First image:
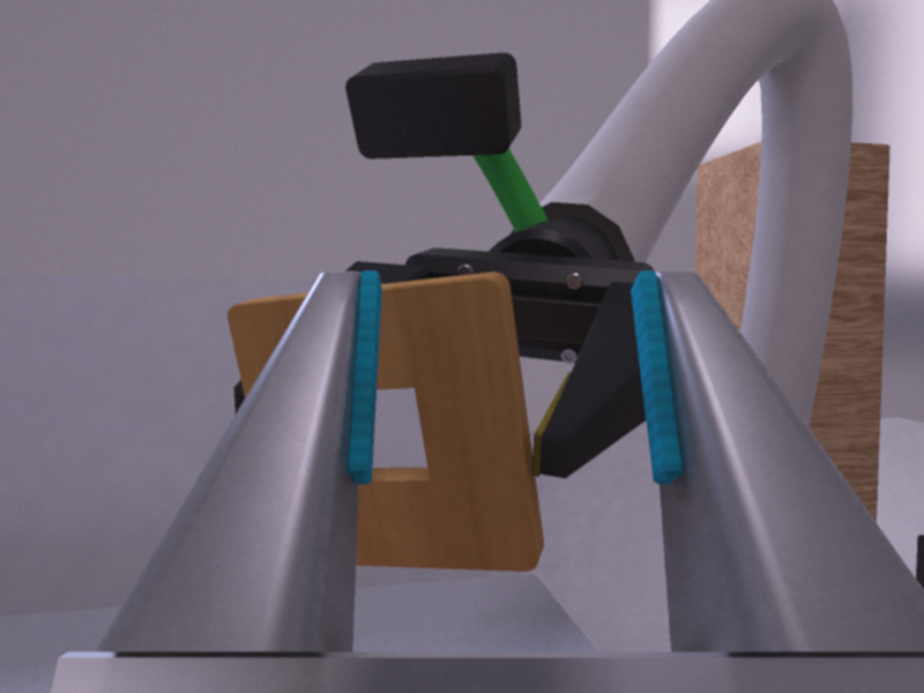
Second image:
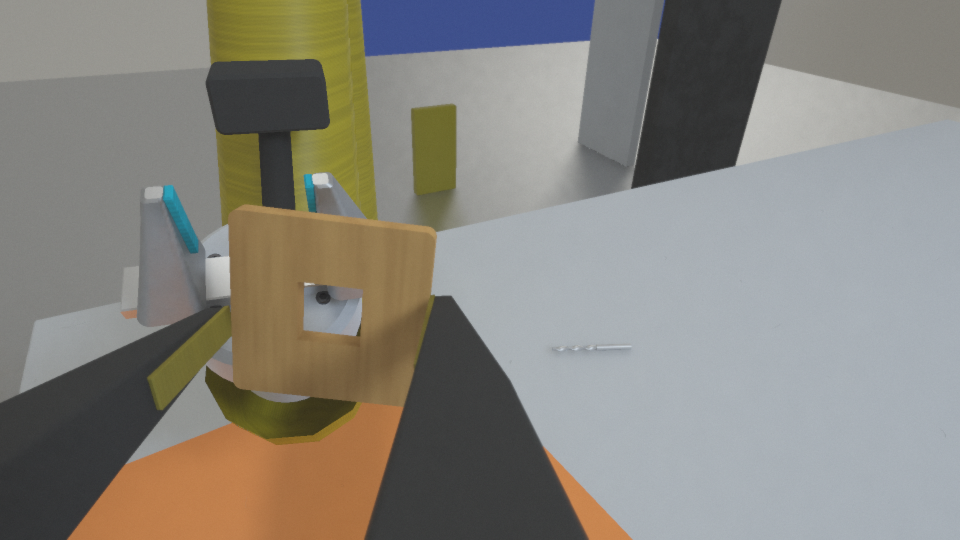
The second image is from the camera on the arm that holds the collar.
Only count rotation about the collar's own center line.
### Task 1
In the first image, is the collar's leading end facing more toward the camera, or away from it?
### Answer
toward

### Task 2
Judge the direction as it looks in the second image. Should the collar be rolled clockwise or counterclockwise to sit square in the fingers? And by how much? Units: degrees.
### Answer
counterclockwise, 11°
